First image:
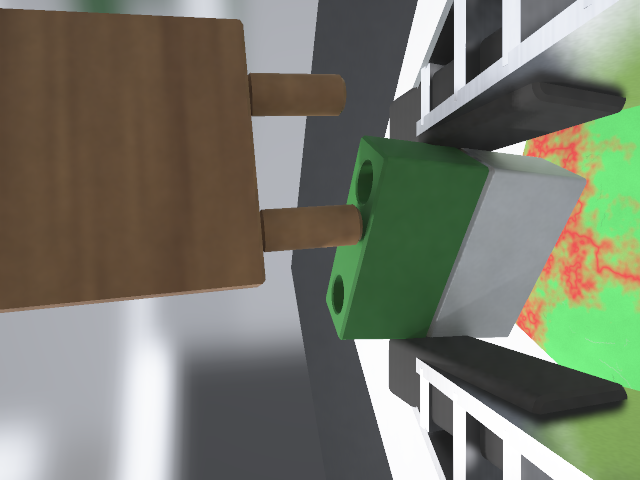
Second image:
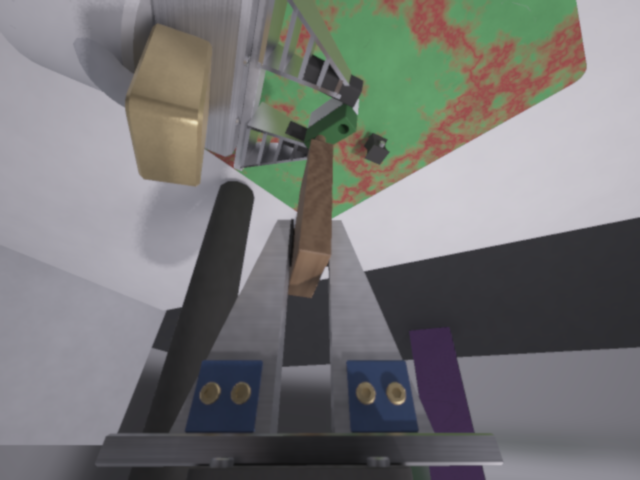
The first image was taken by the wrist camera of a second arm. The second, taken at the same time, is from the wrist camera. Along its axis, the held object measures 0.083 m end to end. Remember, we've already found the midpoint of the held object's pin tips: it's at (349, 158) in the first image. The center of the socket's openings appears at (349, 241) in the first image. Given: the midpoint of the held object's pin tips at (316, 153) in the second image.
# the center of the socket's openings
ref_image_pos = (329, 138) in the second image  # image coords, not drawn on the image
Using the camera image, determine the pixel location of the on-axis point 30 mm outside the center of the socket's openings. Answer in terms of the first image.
(129, 230)
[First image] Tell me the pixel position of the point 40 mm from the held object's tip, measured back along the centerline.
(28, 168)
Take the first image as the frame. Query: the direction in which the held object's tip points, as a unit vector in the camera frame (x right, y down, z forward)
[0.97, -0.08, 0.22]
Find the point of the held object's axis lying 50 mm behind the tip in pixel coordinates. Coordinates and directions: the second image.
(311, 215)
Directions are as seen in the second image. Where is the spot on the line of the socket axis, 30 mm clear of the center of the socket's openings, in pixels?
(322, 176)
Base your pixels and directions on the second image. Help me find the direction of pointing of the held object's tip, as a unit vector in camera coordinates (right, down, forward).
[0.04, -0.77, 0.64]
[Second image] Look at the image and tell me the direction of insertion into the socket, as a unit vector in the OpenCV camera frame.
[0.12, -0.83, 0.55]
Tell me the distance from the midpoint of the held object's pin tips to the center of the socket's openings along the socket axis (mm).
2 mm
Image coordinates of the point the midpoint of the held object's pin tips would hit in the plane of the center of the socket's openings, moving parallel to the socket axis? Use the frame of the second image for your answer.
(317, 151)
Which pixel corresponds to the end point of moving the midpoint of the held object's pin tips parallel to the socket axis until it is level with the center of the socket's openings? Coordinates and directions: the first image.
(359, 159)
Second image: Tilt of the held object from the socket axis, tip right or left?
left
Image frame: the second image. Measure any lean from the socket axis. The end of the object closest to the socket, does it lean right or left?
It leans left.
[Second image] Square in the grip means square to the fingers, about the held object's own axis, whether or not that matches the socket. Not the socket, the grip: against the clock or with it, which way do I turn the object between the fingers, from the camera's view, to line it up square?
against
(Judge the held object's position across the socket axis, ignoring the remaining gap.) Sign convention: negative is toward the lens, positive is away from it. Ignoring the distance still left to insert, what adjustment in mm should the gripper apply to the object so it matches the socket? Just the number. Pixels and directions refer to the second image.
-11
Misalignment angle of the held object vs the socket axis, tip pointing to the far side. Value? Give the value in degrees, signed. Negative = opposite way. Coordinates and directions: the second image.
7
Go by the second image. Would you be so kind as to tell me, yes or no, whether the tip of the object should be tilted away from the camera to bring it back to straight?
No
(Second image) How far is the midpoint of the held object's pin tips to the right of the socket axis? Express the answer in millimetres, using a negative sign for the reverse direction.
-5
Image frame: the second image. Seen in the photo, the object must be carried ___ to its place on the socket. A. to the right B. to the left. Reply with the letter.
A
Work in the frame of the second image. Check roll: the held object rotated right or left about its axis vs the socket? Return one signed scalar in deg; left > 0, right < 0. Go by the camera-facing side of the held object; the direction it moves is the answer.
38
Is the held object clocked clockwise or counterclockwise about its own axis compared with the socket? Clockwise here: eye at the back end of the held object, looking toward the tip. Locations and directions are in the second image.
counterclockwise
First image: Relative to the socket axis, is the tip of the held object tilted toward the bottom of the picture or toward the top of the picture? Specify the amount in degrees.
up, 7°
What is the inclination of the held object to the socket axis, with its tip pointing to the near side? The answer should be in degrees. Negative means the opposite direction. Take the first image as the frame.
1
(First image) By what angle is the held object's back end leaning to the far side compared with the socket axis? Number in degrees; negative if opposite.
1
